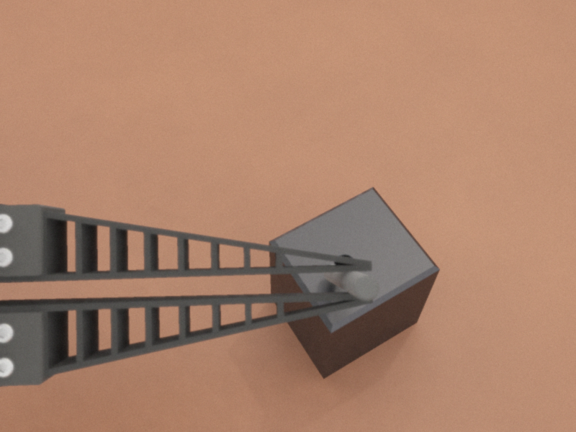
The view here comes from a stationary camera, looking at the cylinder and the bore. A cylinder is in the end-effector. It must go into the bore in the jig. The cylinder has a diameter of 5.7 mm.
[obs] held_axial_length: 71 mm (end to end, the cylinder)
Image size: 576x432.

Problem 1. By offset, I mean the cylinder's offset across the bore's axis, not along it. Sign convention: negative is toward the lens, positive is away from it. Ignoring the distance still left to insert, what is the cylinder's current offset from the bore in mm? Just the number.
-6

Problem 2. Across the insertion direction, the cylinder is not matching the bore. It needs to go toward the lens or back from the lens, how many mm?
Back from the lens, 6 mm.

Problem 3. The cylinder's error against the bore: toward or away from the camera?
Toward

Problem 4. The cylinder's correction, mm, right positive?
4 mm

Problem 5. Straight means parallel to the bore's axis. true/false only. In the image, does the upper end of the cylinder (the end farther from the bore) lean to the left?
false

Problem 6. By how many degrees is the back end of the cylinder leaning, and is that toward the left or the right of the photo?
7°, toward the right.

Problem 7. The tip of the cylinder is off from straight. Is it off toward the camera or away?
away

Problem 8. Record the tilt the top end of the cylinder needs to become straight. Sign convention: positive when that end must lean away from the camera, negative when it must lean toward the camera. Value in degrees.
28°
